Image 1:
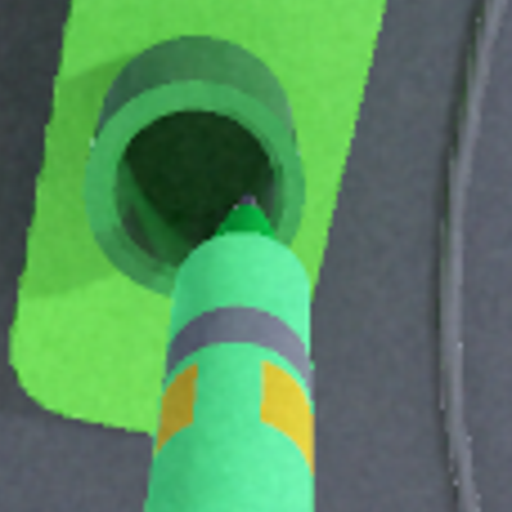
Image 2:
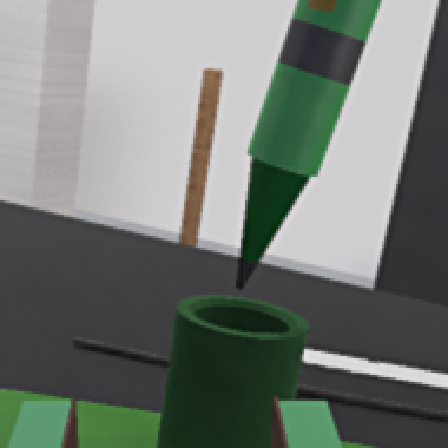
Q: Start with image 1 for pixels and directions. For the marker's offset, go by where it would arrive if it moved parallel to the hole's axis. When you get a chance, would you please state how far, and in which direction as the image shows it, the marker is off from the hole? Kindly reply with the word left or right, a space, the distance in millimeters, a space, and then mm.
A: right 8 mm
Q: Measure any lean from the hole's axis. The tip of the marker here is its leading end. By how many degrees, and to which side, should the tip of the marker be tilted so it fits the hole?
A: 2.3° to the left
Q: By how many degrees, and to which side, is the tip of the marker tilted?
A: 2.3° to the right
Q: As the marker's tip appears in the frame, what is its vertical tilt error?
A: Tip tilted up
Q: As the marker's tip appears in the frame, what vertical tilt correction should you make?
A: Tip tilted down
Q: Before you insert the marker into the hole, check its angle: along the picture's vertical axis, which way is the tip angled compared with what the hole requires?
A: Up
